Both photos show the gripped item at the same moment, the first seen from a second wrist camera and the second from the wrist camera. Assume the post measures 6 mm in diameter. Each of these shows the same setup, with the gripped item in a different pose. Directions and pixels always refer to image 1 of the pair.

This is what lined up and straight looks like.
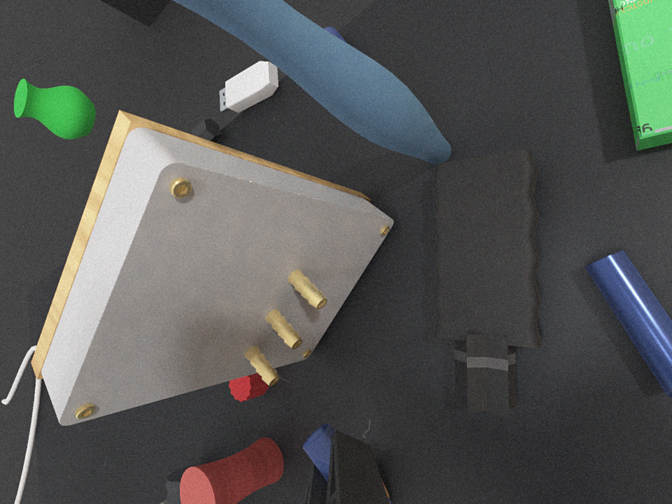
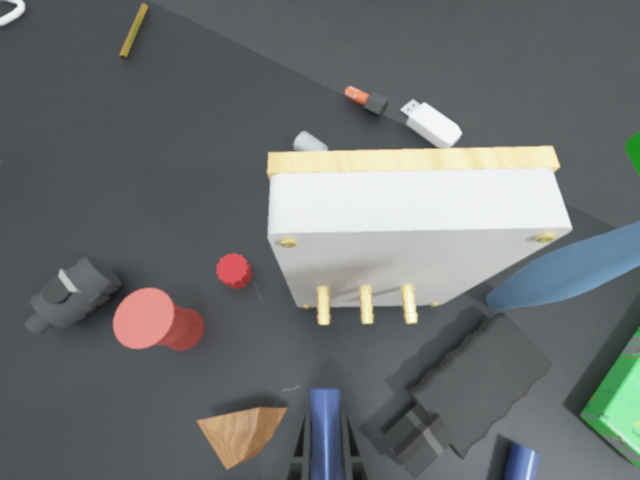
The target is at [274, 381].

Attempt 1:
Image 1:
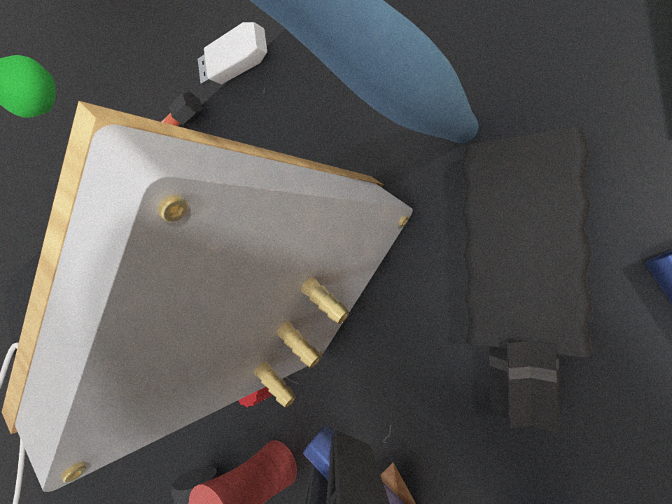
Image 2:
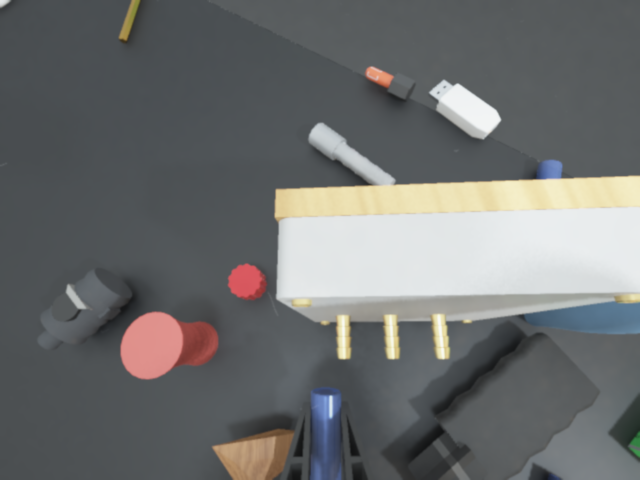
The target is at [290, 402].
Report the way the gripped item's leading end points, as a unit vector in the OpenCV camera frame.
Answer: [-0.74, -0.59, 0.33]
